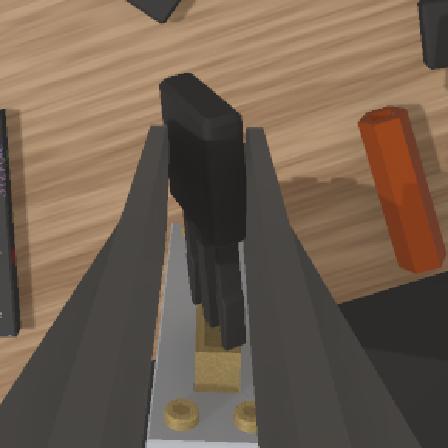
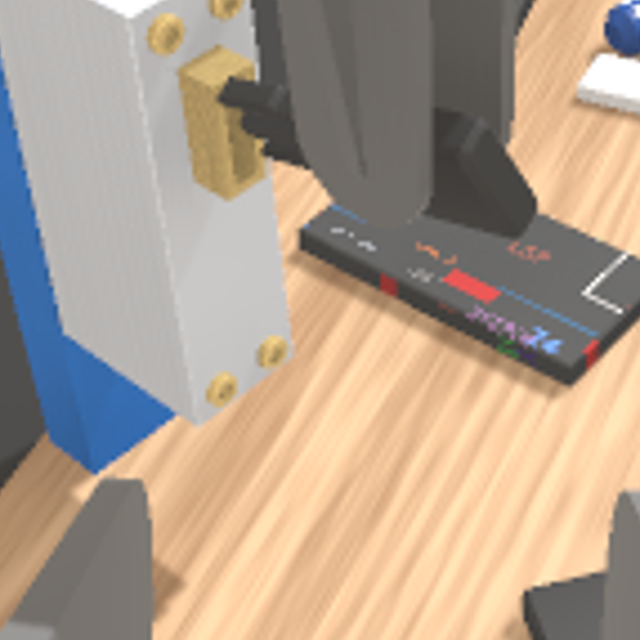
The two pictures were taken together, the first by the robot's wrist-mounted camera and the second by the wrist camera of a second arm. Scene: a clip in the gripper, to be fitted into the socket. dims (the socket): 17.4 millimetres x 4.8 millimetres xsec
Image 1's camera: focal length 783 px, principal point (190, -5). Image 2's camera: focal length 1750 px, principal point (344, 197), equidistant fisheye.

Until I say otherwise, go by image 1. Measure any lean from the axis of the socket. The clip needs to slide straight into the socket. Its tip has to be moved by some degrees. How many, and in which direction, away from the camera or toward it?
10 degrees, toward the camera.
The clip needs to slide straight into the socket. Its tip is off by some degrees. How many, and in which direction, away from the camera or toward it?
10 degrees, away from the camera.
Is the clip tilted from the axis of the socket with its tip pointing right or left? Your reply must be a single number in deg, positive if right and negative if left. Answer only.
+5
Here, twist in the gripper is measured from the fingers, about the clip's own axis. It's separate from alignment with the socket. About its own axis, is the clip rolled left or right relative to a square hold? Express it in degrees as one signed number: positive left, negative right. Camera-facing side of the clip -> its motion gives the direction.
-25
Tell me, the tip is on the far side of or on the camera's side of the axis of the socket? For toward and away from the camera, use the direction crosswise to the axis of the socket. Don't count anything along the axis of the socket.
camera's side
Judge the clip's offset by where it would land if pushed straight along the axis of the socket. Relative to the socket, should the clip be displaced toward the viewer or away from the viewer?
Away from the viewer
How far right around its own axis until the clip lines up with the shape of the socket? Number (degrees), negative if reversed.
-25
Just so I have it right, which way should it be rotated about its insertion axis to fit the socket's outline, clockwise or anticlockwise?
Clockwise
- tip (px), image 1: (217, 320)
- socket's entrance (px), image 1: (217, 319)
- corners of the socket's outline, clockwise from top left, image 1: (205, 295), (229, 296), (231, 347), (204, 346)
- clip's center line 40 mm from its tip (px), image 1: (200, 124)
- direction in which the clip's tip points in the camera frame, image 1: [0.08, 0.95, 0.30]
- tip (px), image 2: (247, 117)
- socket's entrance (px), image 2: (240, 133)
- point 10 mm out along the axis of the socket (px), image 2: (288, 159)
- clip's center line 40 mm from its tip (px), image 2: (471, 173)
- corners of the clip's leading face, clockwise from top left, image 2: (230, 75), (279, 135), (265, 158), (215, 98)
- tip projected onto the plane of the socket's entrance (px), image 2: (238, 112)
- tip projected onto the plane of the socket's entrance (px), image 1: (217, 331)
